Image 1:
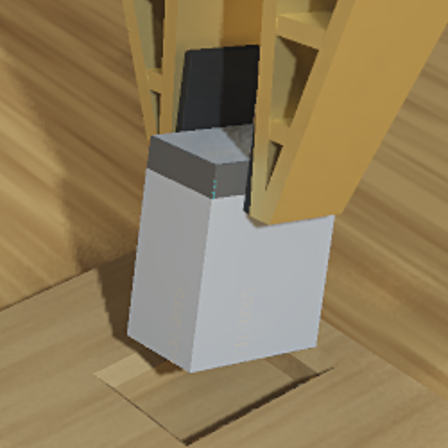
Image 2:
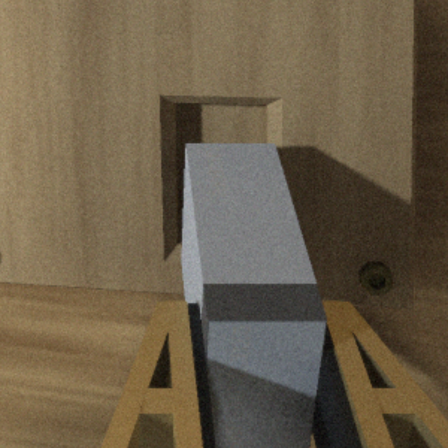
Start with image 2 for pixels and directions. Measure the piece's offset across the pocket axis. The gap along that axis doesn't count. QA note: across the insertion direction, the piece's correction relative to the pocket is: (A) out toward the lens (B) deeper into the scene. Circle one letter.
A

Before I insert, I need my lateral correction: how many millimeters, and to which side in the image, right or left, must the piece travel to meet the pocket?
0.7 mm, left

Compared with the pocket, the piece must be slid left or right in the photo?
Left

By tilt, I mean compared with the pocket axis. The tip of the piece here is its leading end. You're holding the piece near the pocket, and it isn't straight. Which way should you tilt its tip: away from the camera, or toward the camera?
away

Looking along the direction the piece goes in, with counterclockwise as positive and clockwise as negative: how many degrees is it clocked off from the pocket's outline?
-3°

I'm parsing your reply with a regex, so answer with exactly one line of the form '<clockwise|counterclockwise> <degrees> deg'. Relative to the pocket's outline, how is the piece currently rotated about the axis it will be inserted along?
clockwise 3 deg

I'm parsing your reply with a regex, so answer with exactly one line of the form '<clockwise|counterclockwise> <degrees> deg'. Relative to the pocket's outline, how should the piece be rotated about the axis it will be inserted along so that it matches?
counterclockwise 3 deg

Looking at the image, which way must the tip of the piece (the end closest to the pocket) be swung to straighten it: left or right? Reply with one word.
right

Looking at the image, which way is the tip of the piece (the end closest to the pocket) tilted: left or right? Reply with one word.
left

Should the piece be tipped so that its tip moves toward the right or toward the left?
Its tip should move toward the right.
